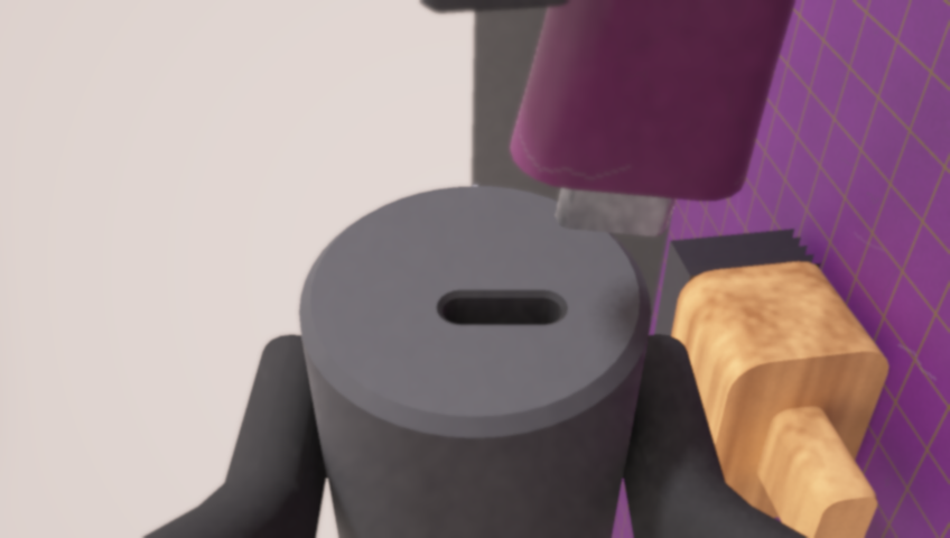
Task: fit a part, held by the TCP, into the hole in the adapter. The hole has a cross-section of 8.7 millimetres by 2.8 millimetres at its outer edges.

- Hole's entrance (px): x=502, y=307
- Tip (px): x=610, y=224
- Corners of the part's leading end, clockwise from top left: x=554, y=211, x=662, y=221, x=666, y=237, x=556, y=228
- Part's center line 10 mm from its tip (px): x=644, y=98
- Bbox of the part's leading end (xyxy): [554, 211, 666, 237]
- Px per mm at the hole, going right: 13.8
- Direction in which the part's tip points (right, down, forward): [-0.11, 0.73, 0.67]
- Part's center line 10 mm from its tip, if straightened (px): x=626, y=97
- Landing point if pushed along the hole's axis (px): x=600, y=303

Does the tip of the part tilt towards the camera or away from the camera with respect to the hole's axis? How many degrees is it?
1.0° towards

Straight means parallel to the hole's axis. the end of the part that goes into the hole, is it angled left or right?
left

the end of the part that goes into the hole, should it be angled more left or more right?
right

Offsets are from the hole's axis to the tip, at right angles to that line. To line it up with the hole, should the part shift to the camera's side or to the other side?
the camera's side

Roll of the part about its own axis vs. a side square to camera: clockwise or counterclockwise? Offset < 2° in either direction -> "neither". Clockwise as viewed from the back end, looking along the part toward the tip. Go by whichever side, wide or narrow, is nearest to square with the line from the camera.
Counterclockwise

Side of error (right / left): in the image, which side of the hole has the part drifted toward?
Right

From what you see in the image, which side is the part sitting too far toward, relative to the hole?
The right
